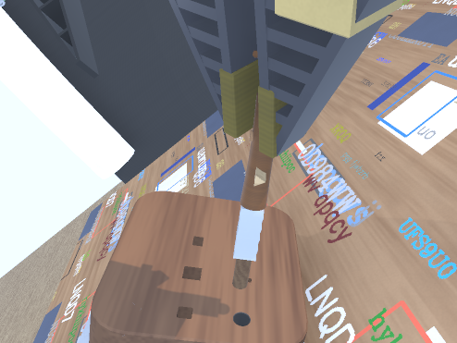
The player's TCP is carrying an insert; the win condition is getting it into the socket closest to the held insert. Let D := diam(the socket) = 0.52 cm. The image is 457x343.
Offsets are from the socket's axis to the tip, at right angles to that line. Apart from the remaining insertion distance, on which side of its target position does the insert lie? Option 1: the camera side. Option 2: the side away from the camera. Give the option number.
2
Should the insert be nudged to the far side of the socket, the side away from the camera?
No
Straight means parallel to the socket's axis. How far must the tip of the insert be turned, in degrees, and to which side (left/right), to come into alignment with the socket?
2 degrees, left
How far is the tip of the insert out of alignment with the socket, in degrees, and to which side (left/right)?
2 degrees, right
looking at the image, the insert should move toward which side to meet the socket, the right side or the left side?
the right side
